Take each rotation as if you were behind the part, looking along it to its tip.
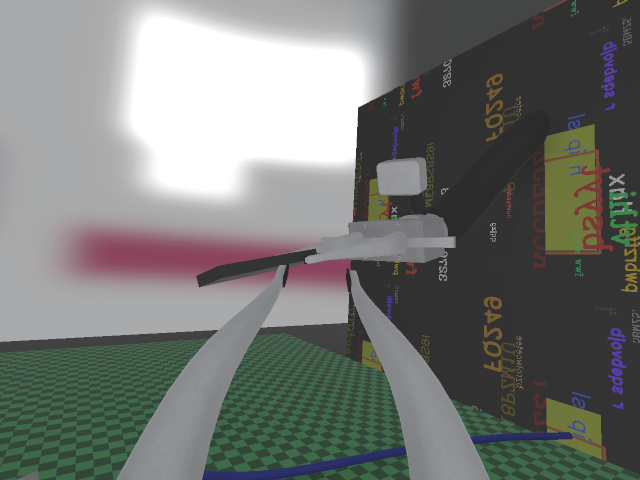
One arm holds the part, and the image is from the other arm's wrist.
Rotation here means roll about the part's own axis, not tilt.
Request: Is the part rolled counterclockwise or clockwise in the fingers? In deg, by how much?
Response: 17 deg clockwise

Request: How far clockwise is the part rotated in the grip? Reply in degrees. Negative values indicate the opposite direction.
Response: 17
